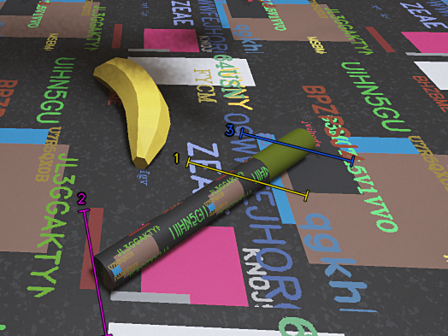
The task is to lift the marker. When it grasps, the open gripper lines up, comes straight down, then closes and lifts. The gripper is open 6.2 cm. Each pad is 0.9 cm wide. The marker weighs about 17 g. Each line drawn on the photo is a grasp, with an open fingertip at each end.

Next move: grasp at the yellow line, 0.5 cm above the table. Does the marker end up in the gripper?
Yes.
